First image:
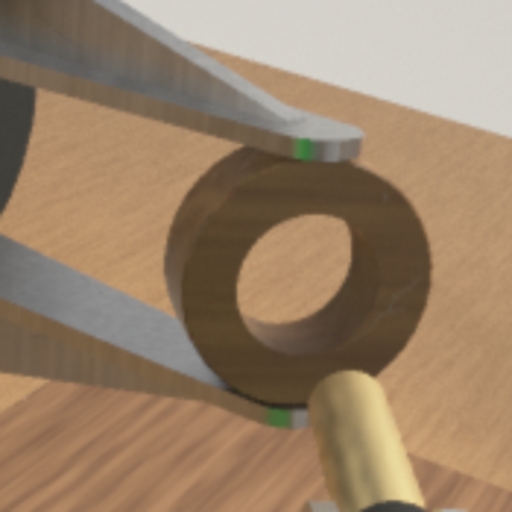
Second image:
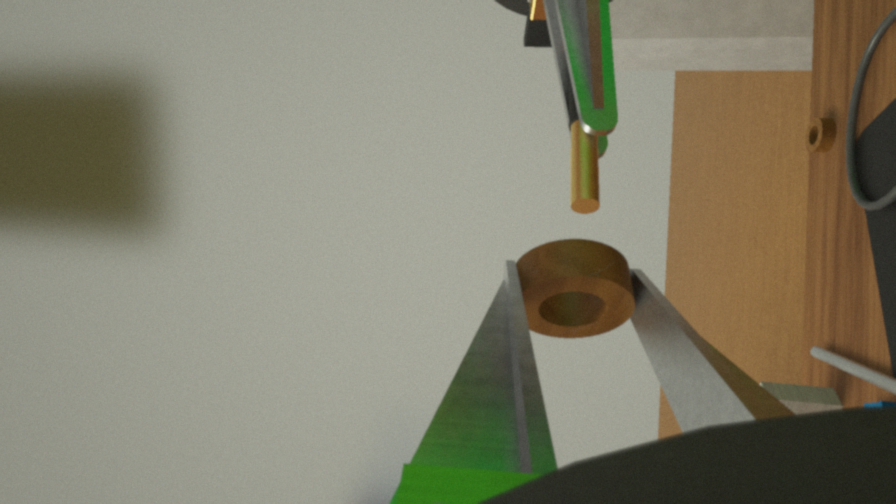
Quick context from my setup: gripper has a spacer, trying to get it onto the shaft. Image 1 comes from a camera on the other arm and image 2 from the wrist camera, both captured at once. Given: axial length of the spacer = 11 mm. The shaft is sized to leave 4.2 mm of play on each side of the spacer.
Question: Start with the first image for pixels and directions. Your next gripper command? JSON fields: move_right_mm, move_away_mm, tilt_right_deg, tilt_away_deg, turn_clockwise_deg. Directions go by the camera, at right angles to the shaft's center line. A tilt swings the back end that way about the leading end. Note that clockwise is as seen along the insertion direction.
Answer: {"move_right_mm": 0.2, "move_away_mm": 5.1, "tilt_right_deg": 9, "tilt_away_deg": 2, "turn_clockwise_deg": 0}
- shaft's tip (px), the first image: (347, 407)
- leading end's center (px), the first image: (308, 286)
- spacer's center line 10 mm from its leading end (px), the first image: (286, 259)
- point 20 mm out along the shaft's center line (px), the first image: (324, 333)
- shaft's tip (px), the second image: (585, 206)
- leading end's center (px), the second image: (569, 273)
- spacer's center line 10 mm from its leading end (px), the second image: (572, 307)
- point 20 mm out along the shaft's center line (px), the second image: (586, 270)
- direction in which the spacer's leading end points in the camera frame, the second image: [0.07, -0.80, 0.60]
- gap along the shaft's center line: 22.2 mm
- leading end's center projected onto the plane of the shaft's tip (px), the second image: (569, 200)
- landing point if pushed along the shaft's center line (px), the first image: (331, 363)
